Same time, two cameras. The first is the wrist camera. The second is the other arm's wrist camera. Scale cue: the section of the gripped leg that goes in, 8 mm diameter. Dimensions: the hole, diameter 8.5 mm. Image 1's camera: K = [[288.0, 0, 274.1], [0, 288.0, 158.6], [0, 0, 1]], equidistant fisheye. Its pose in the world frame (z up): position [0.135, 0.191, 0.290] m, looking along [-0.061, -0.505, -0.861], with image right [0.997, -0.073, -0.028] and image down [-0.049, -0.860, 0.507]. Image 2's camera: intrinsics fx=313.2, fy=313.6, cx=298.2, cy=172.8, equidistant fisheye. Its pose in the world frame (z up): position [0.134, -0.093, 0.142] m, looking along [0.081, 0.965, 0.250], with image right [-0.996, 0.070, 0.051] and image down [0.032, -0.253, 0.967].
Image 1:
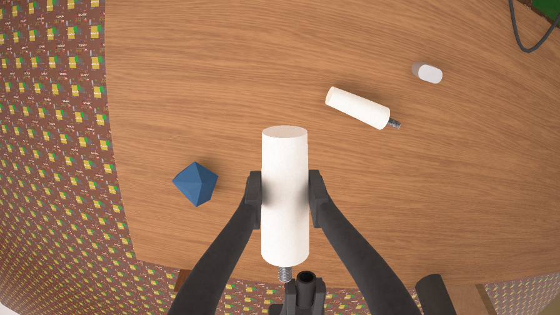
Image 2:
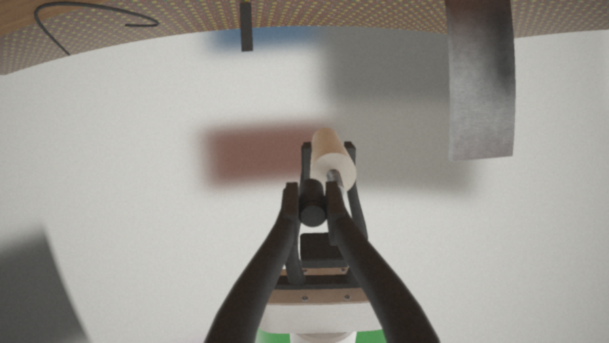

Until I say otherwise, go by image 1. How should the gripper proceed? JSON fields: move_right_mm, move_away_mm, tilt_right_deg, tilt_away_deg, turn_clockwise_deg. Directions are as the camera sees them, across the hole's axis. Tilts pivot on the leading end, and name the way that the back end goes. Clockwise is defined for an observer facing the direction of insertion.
{"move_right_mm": 12.5, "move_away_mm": 4.4, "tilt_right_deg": 0, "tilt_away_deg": 0, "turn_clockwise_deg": 0}
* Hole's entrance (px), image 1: [306, 277]
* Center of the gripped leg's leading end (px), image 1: [285, 278]
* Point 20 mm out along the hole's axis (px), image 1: [308, 252]
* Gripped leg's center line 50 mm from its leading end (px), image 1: [285, 205]
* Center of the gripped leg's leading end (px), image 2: [337, 192]
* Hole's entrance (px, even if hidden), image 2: [311, 189]
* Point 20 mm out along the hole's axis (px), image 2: [310, 173]
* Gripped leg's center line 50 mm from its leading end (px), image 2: [329, 157]
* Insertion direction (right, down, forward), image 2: [-0.01, 0.39, -0.92]
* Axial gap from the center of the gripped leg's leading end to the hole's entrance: 3 mm
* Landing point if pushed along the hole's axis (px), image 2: [337, 195]
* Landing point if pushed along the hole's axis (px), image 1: [285, 281]

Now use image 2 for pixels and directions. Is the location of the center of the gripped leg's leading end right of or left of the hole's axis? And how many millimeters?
Right, 12 mm

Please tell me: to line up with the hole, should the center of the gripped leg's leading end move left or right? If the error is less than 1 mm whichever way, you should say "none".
Left

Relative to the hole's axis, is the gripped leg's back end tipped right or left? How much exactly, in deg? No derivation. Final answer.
0°

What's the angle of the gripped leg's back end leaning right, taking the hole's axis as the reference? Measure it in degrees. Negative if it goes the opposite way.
0
